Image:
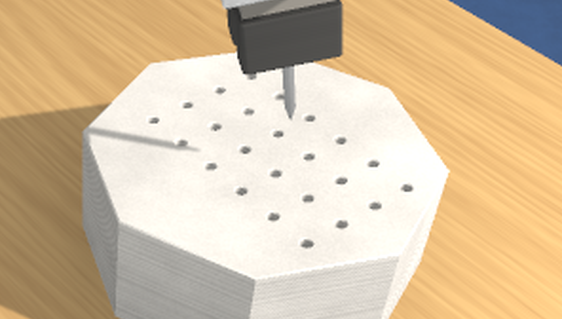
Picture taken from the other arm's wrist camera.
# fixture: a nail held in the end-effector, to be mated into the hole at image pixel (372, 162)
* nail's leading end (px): [290, 119]
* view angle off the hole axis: 52°
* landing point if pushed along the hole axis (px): [282, 168]
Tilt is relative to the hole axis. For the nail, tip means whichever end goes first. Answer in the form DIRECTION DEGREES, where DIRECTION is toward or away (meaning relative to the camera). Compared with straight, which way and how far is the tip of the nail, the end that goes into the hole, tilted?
away 5
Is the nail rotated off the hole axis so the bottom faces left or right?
right
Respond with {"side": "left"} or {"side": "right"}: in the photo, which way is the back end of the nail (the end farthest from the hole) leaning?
{"side": "left"}
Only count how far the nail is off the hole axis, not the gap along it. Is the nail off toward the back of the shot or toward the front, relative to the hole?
Toward the front
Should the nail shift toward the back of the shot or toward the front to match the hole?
Toward the back
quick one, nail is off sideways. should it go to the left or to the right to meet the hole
to the right
